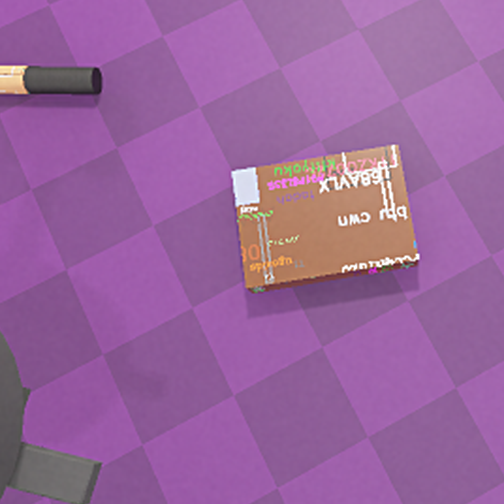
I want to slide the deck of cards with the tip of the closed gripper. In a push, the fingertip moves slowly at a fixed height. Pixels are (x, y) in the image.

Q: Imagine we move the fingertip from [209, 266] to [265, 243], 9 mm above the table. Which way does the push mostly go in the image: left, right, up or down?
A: right

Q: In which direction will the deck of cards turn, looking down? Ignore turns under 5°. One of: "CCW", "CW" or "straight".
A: straight
